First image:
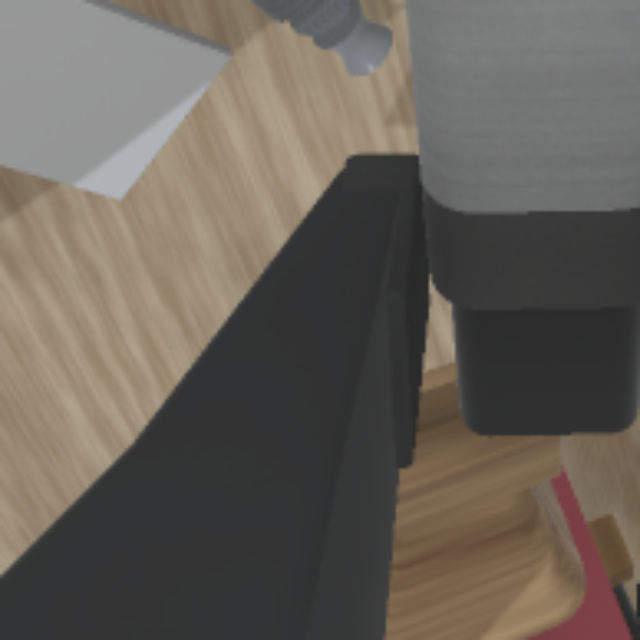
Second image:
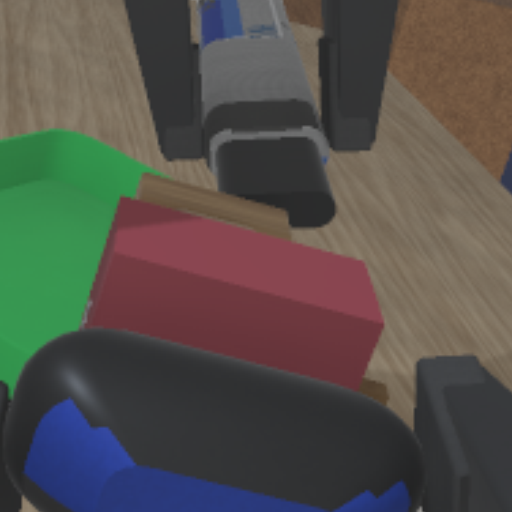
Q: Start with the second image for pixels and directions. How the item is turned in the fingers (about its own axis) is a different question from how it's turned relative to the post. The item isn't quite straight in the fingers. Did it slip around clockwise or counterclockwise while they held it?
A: It slipped around clockwise, 19.9 degrees.

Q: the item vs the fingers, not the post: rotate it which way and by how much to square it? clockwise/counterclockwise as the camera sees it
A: counterclockwise, 19.9°

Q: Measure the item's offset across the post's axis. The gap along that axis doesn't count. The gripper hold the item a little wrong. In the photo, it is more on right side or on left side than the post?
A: Left side

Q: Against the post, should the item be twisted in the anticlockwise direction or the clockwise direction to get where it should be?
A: anticlockwise

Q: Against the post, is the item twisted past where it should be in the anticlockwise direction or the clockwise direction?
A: clockwise
